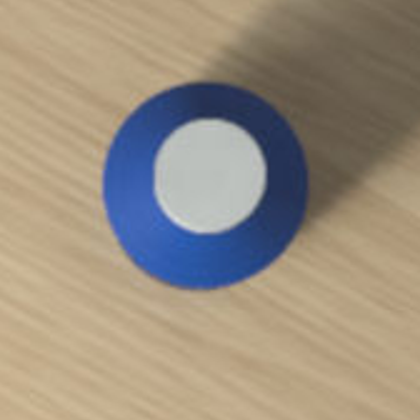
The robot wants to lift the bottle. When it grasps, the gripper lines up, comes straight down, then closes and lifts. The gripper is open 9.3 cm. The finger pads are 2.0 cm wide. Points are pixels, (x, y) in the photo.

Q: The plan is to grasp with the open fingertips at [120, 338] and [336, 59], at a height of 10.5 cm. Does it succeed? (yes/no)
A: yes
